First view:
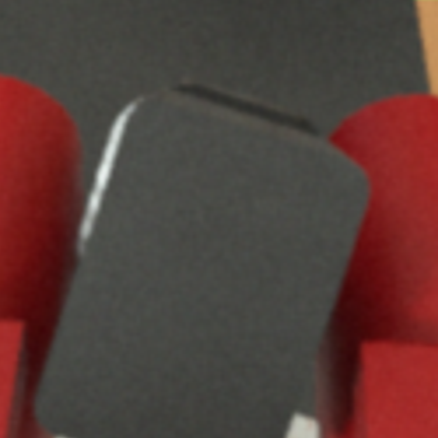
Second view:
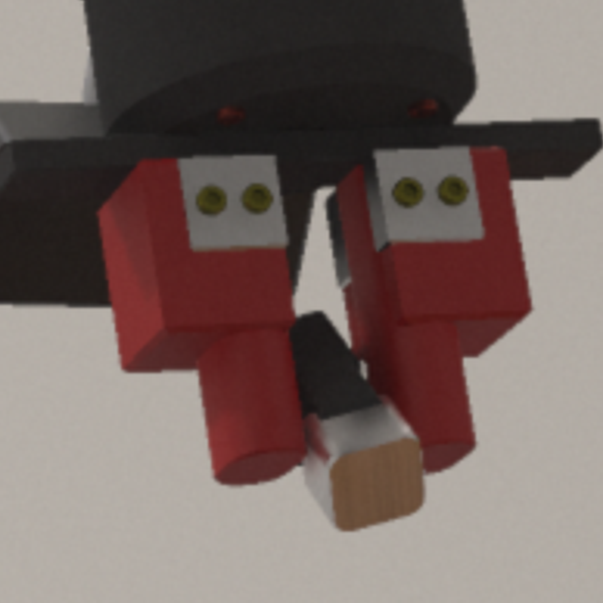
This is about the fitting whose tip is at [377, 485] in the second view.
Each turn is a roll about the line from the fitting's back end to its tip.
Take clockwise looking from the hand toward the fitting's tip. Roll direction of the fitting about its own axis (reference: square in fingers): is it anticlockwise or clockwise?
Clockwise
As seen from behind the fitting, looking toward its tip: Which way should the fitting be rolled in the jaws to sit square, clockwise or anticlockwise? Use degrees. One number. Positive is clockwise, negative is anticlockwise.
-15
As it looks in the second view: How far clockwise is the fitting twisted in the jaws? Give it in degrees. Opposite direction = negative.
-15
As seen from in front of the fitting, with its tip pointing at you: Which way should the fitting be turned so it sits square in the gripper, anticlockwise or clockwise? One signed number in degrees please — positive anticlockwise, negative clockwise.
-15
